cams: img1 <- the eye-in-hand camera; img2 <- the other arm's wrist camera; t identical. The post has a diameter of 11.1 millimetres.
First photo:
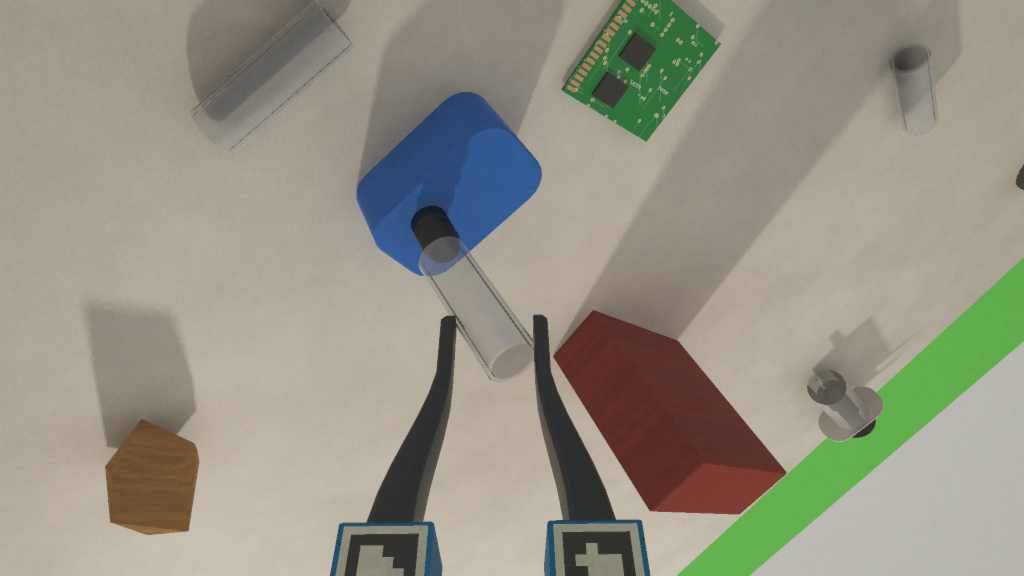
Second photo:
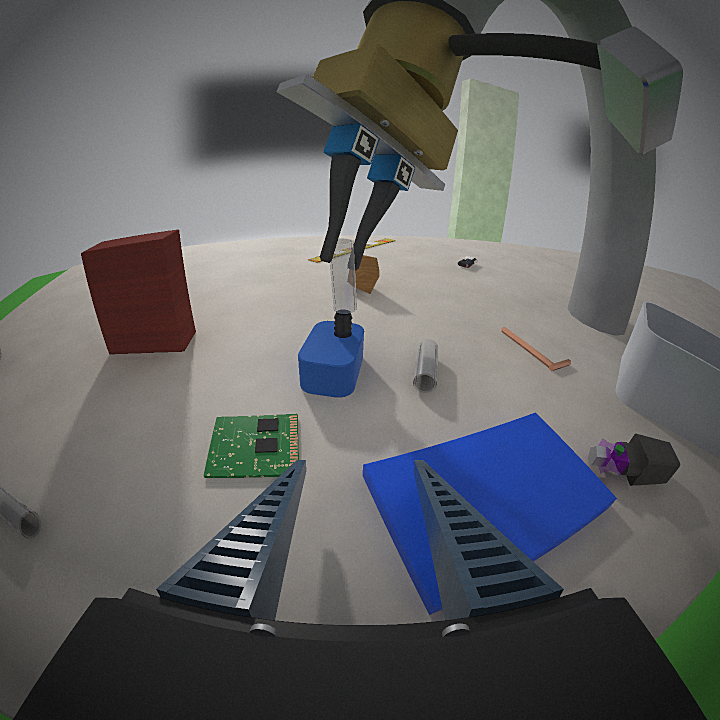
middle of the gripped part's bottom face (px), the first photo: (441, 256)
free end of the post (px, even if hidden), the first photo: (445, 250)
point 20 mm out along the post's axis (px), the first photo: (471, 297)
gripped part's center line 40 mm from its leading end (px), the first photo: (510, 357)
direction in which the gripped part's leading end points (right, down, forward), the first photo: [-0.48, -0.63, 0.61]
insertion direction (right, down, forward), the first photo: [-0.40, -0.63, 0.66]
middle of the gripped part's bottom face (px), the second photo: (345, 309)
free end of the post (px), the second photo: (343, 312)
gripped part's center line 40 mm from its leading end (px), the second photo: (340, 243)
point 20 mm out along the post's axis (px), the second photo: (344, 280)
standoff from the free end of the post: 1.8 mm
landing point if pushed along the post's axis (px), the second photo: (345, 311)
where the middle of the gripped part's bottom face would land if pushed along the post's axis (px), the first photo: (439, 252)
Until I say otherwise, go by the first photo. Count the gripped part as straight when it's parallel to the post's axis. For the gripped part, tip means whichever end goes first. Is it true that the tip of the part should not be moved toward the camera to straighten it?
Yes
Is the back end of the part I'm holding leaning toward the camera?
No.
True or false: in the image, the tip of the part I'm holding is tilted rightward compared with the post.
False
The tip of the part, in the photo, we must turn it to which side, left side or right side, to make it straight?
right
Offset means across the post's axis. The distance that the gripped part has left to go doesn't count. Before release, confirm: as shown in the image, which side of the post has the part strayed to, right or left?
Left
